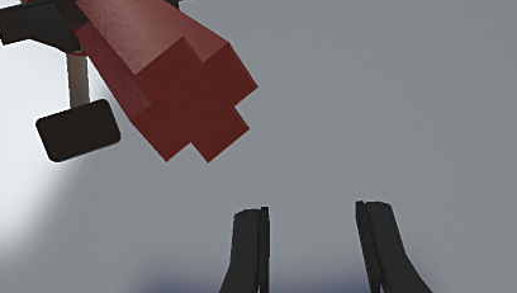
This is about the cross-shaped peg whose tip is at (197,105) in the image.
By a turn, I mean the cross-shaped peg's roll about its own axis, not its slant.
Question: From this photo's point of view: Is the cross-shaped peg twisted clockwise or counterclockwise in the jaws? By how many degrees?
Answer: Counterclockwise, 23 deg

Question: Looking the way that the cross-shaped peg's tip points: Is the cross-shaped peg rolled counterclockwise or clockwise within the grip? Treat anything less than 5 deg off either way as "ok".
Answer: Clockwise
